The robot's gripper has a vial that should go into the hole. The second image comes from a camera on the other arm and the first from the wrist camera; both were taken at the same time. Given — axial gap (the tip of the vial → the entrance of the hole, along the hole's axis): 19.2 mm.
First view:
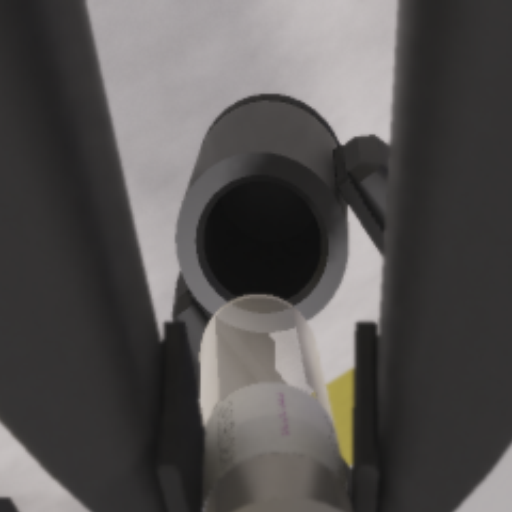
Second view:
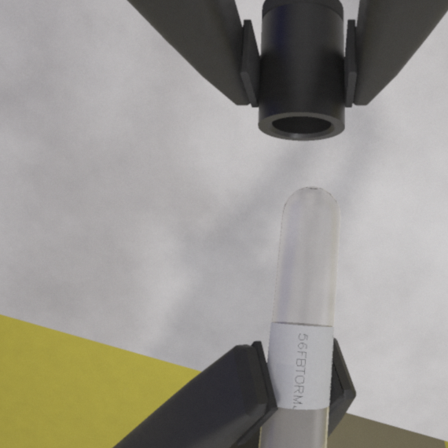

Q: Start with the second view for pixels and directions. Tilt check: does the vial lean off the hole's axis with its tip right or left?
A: right

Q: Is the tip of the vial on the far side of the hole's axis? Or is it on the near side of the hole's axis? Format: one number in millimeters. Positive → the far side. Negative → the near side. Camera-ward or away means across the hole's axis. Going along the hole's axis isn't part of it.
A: -5.2

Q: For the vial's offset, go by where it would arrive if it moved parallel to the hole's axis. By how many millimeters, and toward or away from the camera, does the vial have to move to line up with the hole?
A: 5.2 mm away from the camera.

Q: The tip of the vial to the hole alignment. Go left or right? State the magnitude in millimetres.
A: 3.5 mm left

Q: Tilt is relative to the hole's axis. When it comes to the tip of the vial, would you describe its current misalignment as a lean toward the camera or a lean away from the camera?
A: Away

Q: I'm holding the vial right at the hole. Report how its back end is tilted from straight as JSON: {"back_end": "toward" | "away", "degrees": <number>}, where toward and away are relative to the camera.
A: {"back_end": "toward", "degrees": 3}
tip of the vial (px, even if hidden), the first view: [256, 335]
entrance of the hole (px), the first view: [262, 246]
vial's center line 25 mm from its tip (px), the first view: [265, 409]
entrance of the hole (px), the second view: [301, 127]
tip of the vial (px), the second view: [313, 187]
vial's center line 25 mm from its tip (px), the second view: [306, 279]
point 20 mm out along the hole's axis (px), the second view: [301, 193]
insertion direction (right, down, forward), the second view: [0.00, -0.97, 0.23]
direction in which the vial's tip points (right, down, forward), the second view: [0.07, -0.96, 0.28]
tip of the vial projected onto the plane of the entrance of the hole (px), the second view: [313, 122]
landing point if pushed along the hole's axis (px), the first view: [262, 289]

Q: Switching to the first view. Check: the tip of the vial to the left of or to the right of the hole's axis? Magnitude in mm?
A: 0.9 mm right
